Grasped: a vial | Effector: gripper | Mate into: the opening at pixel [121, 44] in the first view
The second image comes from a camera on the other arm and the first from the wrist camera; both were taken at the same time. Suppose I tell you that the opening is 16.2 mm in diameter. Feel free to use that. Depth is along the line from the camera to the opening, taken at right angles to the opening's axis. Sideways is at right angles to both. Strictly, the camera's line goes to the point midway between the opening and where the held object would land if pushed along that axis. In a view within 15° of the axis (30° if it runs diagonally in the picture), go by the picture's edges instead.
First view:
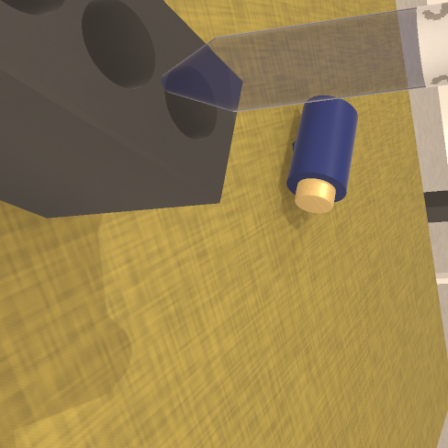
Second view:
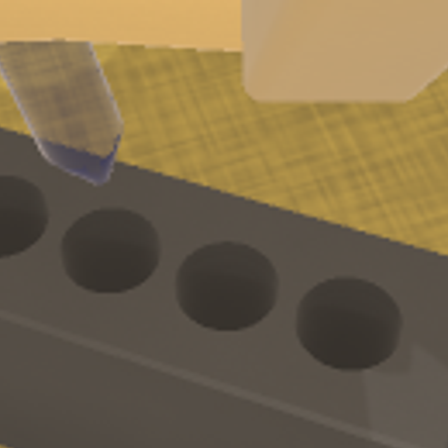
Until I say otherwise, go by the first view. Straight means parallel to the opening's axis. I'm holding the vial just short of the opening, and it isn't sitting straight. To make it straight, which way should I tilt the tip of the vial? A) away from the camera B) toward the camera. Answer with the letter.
A

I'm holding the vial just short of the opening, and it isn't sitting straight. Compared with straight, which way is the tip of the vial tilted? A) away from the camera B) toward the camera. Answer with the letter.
B

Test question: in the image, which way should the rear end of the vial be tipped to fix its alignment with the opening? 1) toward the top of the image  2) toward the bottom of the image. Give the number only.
1

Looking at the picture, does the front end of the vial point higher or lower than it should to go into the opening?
higher

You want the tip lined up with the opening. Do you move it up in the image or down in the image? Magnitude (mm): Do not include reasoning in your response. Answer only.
8.0 mm up
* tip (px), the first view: (167, 83)
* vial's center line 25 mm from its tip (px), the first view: (298, 65)
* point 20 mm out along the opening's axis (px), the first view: (212, 25)
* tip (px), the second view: (100, 176)
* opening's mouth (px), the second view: (110, 249)
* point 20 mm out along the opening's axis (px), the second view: (100, 175)
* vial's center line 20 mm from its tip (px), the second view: (65, 99)
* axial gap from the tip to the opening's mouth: 8.6 mm
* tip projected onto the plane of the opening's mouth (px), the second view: (104, 207)
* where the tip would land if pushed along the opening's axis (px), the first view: (129, 89)
